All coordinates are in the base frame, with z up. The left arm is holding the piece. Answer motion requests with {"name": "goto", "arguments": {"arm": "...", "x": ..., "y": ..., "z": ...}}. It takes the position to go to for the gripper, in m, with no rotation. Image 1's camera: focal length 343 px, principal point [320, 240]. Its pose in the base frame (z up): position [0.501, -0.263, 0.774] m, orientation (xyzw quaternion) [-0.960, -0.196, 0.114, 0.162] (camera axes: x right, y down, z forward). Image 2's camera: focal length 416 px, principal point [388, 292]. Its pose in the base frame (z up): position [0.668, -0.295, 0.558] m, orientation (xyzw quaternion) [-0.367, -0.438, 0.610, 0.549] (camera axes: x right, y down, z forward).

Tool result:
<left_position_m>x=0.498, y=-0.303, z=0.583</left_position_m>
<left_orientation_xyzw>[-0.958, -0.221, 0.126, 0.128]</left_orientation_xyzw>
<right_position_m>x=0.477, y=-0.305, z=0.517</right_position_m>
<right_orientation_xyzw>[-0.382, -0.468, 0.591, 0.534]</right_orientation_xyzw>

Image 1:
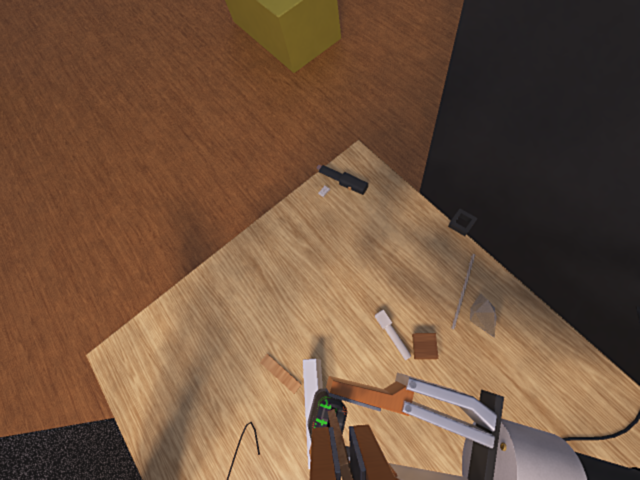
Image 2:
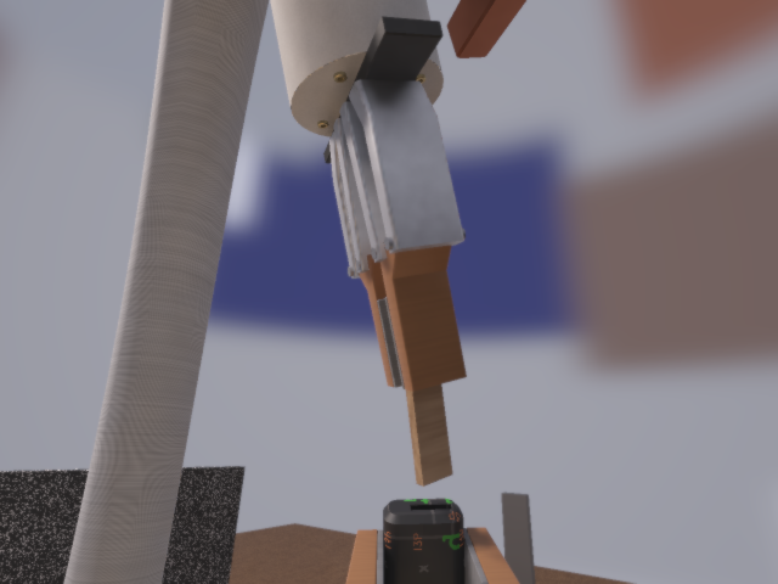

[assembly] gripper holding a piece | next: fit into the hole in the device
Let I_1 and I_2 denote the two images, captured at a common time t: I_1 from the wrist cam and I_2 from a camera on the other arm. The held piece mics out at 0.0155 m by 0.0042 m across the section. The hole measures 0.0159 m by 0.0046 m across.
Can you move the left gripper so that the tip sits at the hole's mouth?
{"name": "goto", "arguments": {"arm": "left", "x": 0.495, "y": -0.305, "z": 0.573}}
